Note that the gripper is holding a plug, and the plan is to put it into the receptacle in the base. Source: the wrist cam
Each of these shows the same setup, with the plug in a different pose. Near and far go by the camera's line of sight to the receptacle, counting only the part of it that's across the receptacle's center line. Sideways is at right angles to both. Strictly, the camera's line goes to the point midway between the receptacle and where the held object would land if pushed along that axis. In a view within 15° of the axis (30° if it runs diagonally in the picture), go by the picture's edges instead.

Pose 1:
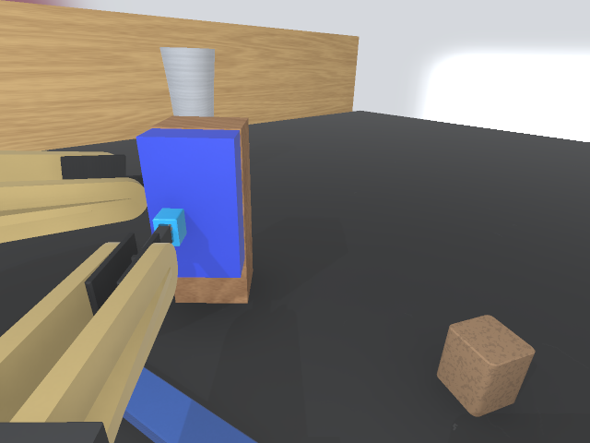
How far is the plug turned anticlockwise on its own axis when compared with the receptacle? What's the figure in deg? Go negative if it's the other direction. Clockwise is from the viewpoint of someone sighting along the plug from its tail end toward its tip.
0.0

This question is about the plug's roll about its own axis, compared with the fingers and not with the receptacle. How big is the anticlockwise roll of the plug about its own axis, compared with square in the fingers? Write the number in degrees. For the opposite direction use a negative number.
0.0

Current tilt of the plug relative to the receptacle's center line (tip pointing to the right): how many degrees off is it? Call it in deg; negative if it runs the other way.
0.0

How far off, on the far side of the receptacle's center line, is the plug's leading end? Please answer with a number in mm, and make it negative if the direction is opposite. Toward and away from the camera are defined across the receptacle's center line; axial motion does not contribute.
0.0

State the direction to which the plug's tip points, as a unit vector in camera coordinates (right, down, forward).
[-0.02, -0.42, 0.91]

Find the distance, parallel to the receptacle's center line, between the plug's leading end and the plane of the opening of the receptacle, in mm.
0.8 mm

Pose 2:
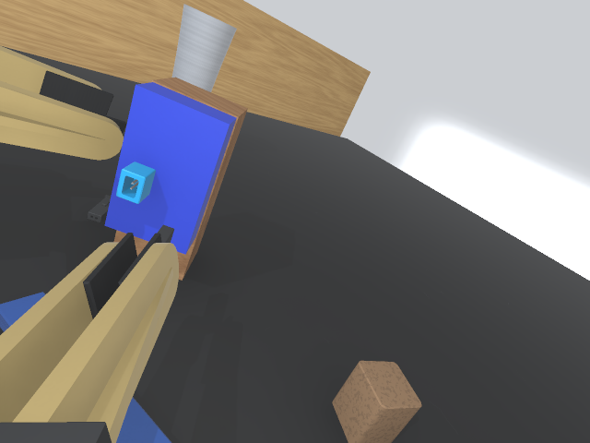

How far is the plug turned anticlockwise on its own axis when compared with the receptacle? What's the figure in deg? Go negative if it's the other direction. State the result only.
-0.4

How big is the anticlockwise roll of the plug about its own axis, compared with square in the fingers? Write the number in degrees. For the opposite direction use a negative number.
-21.9

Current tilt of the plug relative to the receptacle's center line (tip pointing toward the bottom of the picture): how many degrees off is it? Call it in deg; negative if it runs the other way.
-1.4

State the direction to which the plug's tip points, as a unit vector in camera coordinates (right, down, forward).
[-0.02, -0.42, 0.91]

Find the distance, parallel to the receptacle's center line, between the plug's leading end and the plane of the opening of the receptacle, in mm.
6.7 mm

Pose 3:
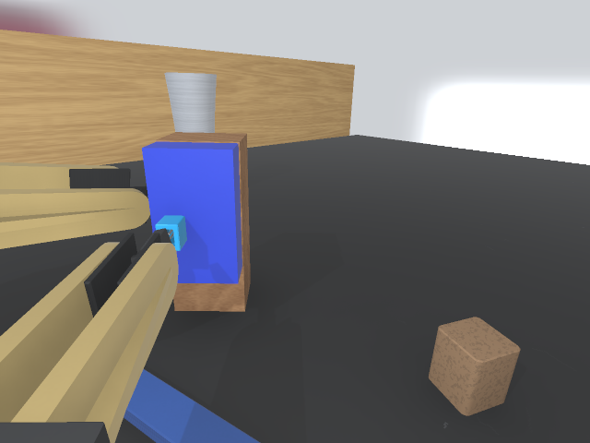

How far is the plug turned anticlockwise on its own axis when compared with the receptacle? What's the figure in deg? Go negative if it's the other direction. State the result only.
13.3

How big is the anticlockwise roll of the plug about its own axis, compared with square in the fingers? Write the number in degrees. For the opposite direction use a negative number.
13.3

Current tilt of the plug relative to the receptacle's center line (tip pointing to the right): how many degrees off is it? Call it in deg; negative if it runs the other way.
-3.2

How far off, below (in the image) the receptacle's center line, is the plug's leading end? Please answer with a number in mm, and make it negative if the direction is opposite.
-3.8

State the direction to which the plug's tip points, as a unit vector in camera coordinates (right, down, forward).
[-0.08, -0.36, 0.93]

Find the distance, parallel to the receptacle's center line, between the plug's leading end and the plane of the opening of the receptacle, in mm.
7.7 mm
